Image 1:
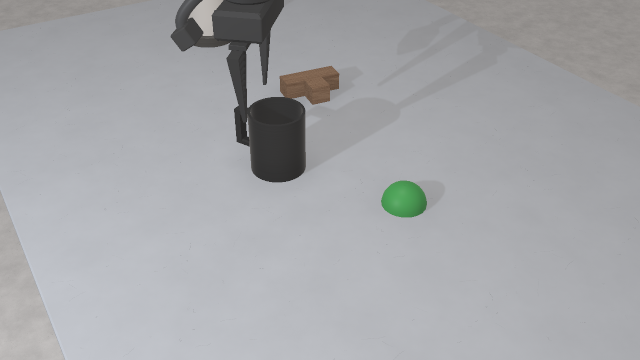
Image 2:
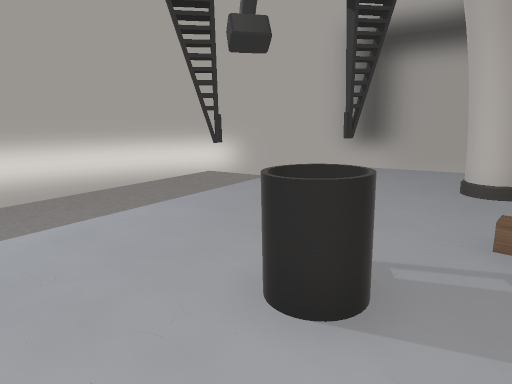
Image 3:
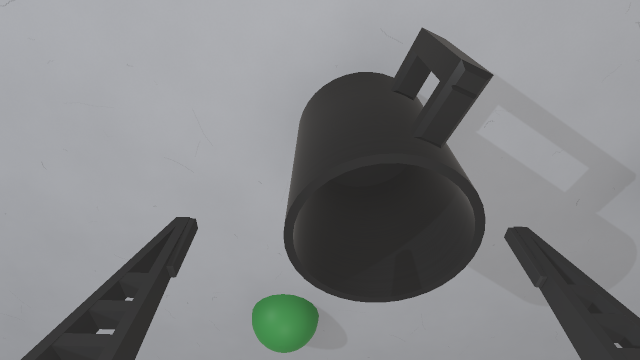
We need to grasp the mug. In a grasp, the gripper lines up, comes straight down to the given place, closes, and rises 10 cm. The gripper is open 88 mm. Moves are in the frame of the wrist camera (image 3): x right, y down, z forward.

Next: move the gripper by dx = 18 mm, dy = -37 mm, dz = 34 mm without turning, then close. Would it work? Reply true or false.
true
